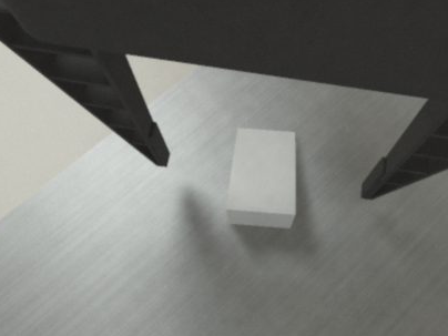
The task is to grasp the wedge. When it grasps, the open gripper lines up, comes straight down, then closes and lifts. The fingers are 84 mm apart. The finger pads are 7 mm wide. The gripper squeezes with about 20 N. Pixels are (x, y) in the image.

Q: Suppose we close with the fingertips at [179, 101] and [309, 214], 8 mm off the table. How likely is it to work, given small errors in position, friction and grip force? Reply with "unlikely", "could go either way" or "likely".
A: could go either way
